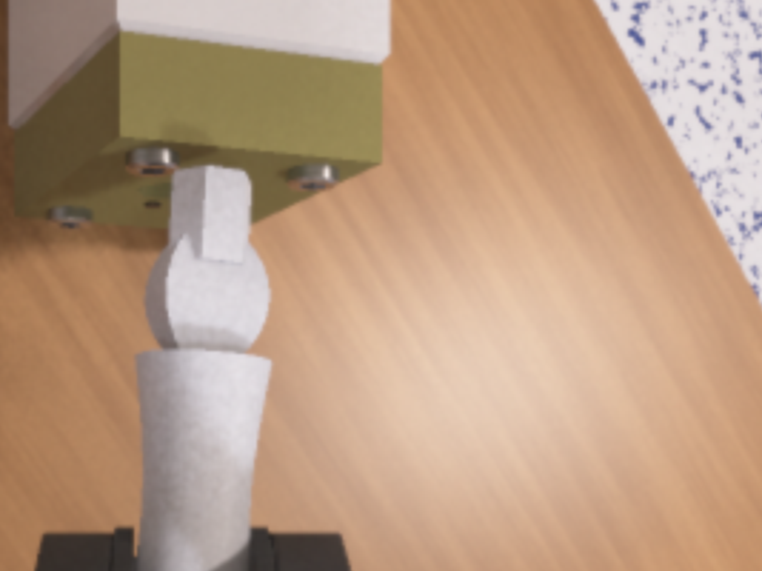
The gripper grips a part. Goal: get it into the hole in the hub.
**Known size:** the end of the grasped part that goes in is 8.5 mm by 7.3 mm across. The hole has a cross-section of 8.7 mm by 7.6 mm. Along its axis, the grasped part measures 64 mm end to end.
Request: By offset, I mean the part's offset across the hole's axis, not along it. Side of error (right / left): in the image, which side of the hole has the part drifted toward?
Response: Right
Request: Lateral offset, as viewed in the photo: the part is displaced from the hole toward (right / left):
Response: Right
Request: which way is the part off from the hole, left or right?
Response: right
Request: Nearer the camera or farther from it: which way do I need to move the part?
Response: Farther from it.
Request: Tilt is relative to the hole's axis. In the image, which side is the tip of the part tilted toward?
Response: Right
